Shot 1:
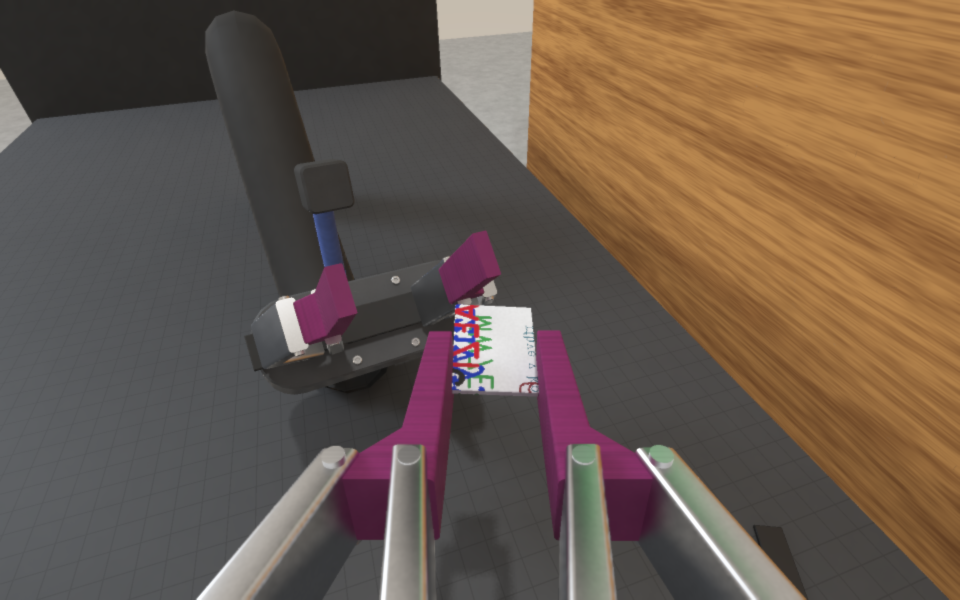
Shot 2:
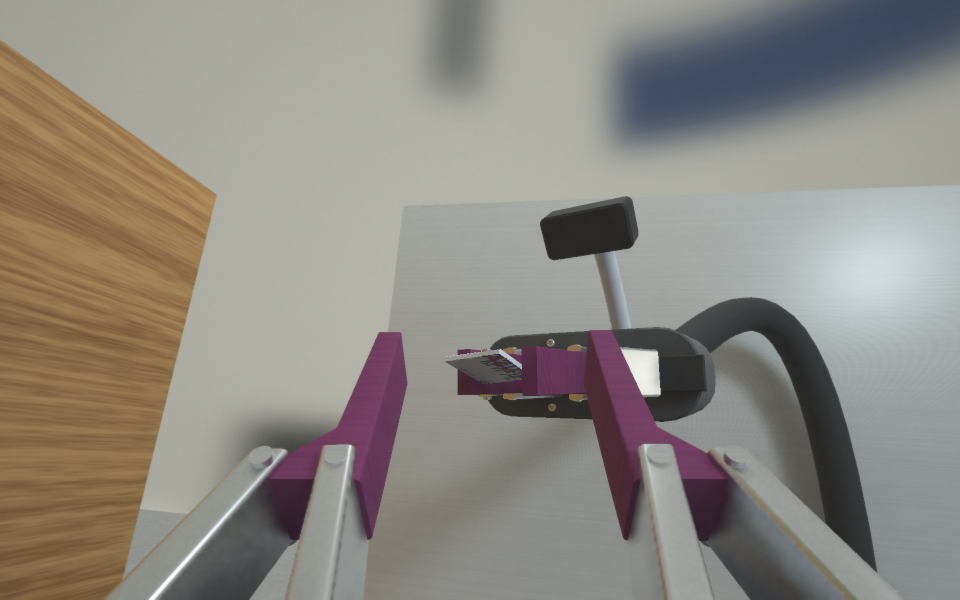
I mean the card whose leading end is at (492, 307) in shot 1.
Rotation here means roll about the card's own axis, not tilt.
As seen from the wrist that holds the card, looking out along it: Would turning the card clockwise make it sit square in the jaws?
no

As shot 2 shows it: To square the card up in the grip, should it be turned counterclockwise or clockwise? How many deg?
6 degrees clockwise

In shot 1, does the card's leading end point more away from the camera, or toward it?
away

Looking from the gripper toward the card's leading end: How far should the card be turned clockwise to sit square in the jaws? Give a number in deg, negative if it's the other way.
-6
